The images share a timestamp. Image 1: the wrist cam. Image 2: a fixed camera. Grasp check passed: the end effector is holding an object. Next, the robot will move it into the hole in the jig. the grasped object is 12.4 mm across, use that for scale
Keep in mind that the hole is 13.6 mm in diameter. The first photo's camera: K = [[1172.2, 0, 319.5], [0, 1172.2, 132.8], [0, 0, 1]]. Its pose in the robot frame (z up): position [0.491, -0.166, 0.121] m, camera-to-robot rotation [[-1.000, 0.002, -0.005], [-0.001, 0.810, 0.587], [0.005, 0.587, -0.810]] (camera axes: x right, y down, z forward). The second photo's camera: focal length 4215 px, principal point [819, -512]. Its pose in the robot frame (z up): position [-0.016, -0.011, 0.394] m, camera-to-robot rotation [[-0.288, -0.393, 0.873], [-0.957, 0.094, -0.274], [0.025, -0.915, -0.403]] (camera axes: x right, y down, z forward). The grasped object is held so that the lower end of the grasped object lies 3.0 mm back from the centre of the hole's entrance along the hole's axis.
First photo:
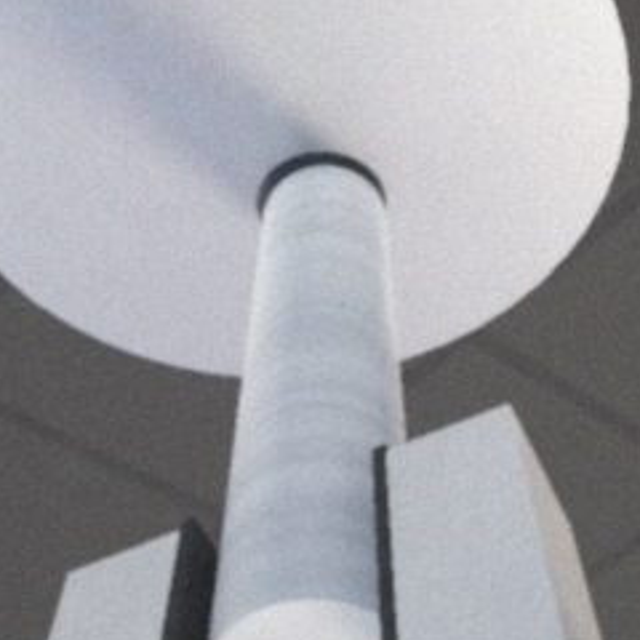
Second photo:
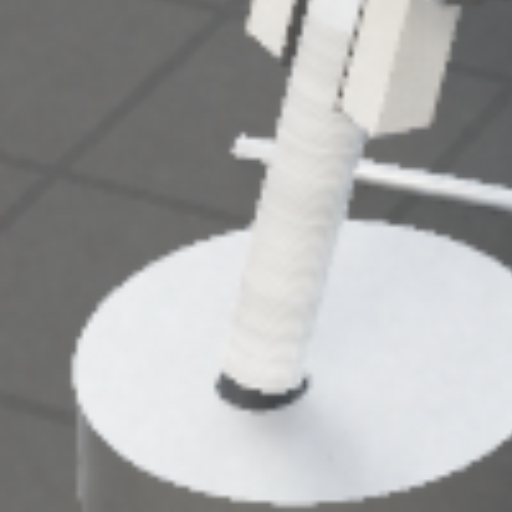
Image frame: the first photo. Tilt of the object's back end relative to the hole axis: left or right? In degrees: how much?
Left, 1°
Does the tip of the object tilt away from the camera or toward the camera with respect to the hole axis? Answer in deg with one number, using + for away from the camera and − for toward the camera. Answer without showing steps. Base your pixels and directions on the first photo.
14
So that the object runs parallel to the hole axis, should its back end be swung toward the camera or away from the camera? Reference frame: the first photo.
Away
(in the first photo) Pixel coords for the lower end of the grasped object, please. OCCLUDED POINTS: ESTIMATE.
[324, 222]
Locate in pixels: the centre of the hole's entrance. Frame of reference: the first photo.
[321, 203]
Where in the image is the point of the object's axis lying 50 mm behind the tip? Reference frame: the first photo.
[317, 575]
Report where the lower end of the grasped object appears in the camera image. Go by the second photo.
[262, 367]
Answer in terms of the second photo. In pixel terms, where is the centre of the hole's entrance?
[262, 383]
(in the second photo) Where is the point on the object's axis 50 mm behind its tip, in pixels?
[338, 65]
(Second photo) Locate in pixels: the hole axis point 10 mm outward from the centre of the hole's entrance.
[260, 325]
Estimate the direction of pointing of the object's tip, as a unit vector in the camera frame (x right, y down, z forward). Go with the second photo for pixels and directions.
[-0.26, 0.92, 0.31]
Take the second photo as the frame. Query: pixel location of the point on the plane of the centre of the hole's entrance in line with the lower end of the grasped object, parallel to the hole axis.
[263, 384]
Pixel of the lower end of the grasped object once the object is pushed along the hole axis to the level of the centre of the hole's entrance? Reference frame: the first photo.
[324, 203]
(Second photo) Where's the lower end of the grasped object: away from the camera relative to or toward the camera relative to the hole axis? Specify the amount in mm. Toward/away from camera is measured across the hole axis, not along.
Toward, 0.3 mm
